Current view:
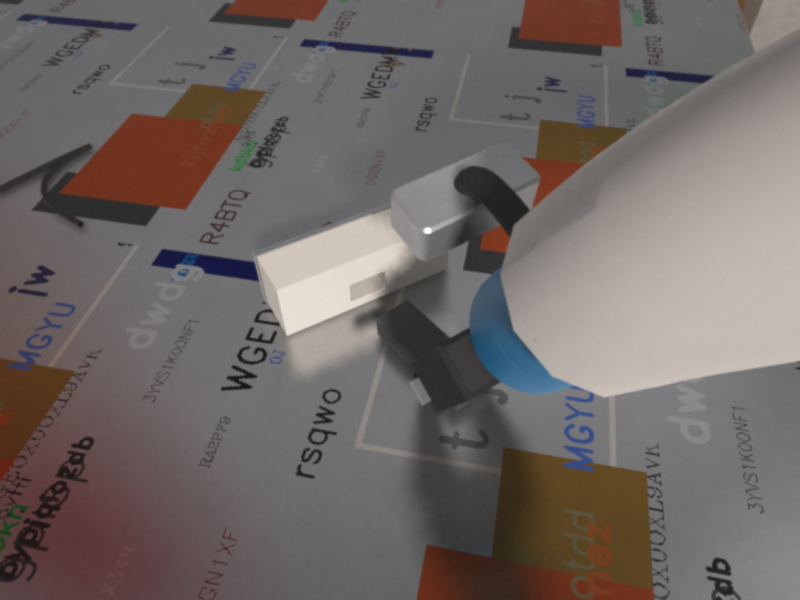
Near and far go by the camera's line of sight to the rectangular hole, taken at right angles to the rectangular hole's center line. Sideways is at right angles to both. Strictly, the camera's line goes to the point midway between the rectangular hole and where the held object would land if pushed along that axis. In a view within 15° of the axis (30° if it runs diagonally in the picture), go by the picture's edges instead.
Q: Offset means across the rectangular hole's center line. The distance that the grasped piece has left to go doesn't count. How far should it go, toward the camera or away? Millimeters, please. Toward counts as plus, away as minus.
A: +7 mm
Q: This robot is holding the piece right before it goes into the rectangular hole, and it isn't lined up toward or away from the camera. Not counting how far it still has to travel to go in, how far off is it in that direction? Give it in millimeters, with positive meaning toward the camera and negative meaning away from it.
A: -7 mm
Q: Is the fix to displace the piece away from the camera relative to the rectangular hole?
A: No
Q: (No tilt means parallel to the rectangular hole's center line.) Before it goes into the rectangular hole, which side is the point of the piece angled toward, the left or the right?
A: It's angled toward the left.
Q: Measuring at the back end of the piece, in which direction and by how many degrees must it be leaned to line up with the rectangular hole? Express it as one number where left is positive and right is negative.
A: +8.6°
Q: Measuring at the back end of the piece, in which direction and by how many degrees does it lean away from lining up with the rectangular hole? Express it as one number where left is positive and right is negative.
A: -8.6°
